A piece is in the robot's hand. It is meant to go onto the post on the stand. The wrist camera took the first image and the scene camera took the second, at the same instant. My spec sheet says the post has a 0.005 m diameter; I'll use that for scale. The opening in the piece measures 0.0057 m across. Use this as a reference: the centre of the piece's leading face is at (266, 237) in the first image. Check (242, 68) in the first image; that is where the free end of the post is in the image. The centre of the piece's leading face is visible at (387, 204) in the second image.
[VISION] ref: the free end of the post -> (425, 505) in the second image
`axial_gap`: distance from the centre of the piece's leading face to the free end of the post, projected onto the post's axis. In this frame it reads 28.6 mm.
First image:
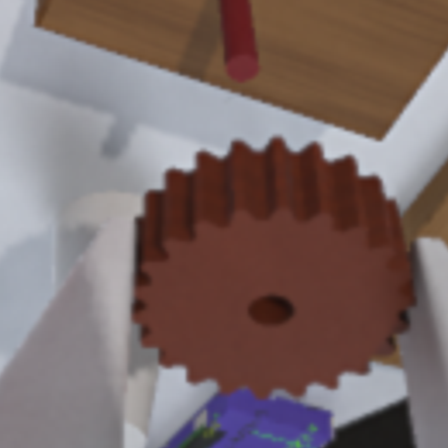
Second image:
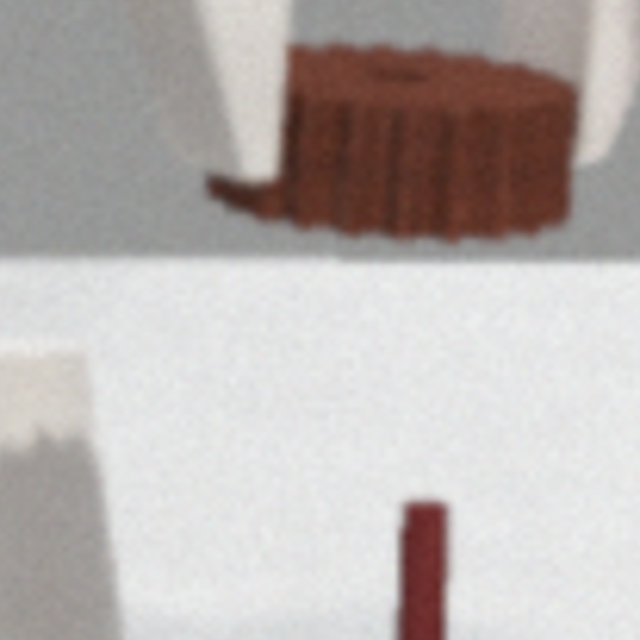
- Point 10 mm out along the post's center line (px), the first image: (247, 112)
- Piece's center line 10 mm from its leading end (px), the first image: (270, 295)
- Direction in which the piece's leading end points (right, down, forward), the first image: [0.04, -0.61, 0.79]
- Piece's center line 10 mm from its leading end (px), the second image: (395, 101)
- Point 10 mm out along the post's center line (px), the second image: (429, 404)
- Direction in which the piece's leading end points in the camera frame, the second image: [-0.06, 0.98, 0.20]
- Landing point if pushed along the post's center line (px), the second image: (376, 492)
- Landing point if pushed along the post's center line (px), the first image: (249, 100)
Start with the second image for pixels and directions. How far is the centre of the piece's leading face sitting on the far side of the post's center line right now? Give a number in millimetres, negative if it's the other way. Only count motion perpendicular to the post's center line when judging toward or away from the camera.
3.9
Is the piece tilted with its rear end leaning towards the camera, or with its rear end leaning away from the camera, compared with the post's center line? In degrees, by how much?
Away, 1 degree
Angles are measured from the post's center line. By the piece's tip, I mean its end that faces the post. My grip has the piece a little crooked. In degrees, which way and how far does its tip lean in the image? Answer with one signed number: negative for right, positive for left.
2°
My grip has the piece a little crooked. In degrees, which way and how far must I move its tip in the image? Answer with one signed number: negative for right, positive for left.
-2°
